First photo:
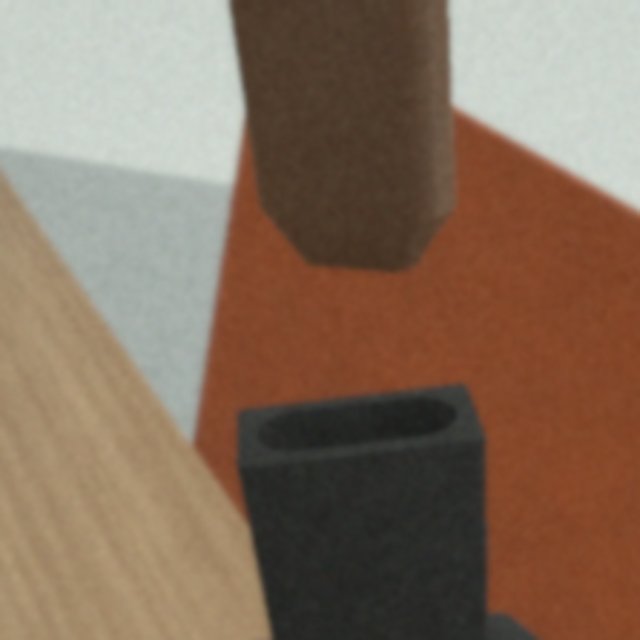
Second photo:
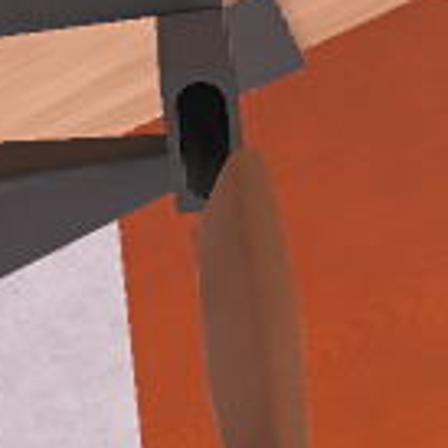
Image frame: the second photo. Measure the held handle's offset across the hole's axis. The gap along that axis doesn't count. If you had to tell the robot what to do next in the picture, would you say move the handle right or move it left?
I'd say move it left.
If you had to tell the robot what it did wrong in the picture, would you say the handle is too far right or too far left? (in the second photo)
I'd say it's too far right.
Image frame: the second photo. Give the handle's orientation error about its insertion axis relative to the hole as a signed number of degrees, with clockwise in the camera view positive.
30°
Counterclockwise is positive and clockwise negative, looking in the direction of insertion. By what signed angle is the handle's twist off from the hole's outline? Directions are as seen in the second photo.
-30°
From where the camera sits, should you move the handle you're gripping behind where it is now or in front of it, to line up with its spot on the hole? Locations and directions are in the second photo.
In front
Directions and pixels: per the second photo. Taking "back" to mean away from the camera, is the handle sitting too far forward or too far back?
too far back
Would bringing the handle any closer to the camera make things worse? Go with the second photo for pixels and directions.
No
